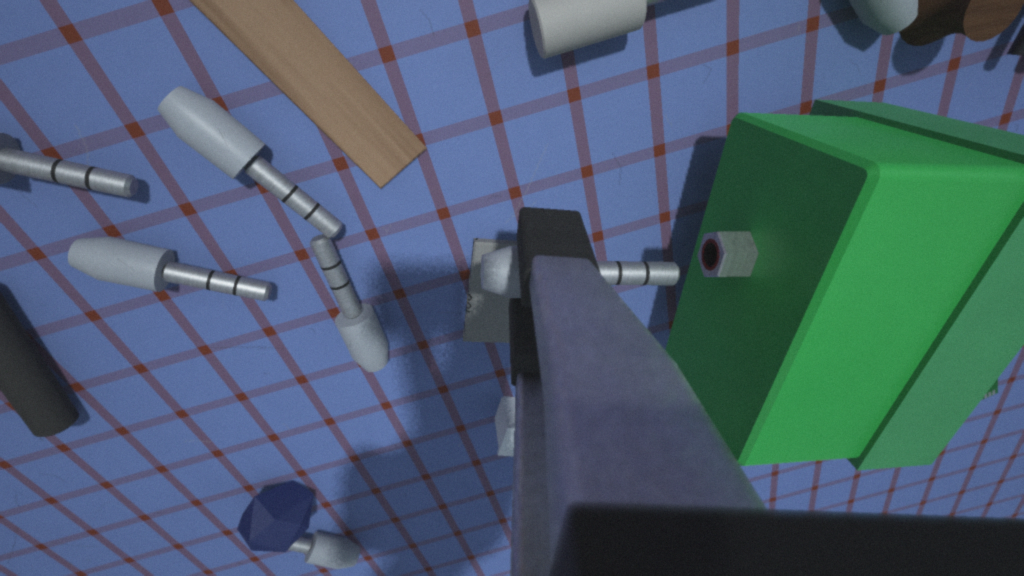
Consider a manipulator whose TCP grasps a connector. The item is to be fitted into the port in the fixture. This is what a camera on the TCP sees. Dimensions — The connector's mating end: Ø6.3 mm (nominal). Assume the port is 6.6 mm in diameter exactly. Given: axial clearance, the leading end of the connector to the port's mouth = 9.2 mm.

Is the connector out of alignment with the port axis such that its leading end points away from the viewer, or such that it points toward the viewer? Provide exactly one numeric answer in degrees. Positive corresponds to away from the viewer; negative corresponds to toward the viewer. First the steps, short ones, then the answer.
If it were straight, the connector would be seen about 62° from end-on
It's seen about 62° from end-on
Its tail end leans 62 - 62 = 0°
So: 0
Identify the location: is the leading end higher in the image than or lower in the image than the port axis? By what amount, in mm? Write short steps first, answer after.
Leading end at x=675, y=273, port at x=710, y=254
Gap along the axis ≈ 9.2 mm
Pushed straight in, it lands at x=707, y=273
Its miss has a component of 18.5 px toward the bottom of the picture
Scale that way ≈ 3.68 px/mm
Offset = 18.5 / 3.68 = 5.0 mm
So: Lower, 5.0 mm
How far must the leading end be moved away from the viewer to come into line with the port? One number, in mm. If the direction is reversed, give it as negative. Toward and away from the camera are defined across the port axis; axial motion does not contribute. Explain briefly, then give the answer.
Leading end at x=675, y=273, port at x=710, y=254
Gap along the axis ≈ 9.2 mm
Pushed straight in, it lands at x=707, y=273
Its miss has a component of 2.4 px away from the viewer
Scale that way ≈ 2.06 px/mm
Offset = 2.4 / 2.06 = 1.2 mm
So: -1.2
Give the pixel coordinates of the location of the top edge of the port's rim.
x=710, y=242
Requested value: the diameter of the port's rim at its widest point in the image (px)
24 px
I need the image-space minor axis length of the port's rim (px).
14 px
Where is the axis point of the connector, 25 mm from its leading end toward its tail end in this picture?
x=586, y=272
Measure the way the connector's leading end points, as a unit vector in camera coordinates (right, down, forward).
[0.99, 0.01, 0.15]
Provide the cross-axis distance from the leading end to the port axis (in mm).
5.2 mm
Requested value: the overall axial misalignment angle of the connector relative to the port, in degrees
1°
